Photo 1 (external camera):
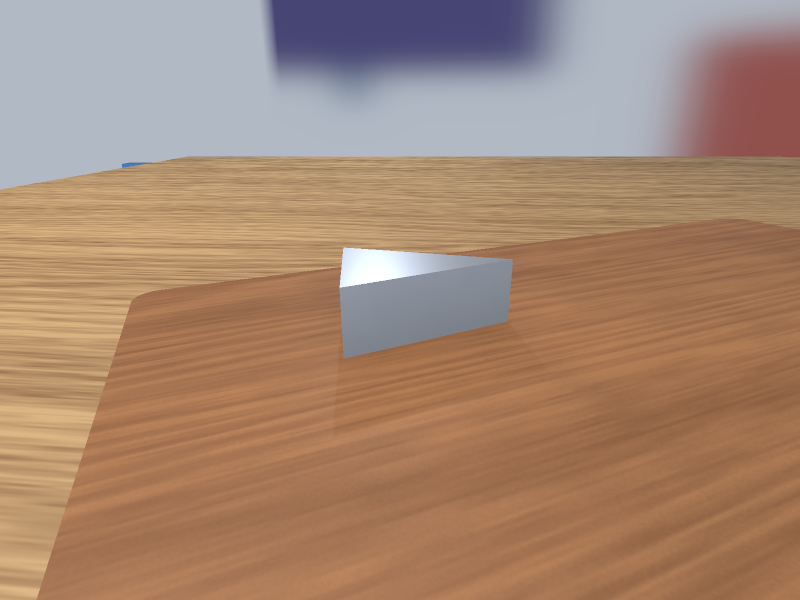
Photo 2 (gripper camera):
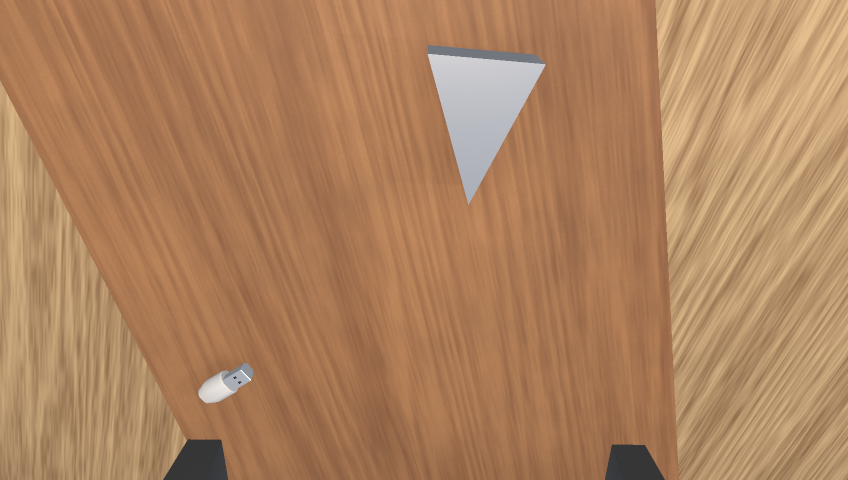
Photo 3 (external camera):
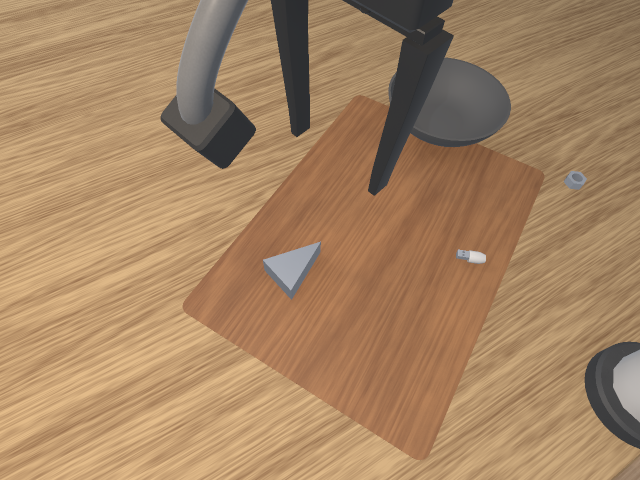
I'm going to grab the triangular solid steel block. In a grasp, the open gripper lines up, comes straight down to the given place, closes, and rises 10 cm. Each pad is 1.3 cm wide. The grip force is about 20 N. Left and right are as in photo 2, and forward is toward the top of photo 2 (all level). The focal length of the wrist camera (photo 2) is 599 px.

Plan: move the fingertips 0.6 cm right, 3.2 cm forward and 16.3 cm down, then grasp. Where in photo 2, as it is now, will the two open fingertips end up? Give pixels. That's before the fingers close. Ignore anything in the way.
(351, 91) and (519, 94)

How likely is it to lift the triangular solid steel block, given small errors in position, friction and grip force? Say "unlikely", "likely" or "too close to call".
unlikely

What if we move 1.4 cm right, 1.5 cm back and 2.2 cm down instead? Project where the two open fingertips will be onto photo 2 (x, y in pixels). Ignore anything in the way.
(330, 441) and (634, 445)

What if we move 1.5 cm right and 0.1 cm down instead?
(312, 465) and (690, 469)
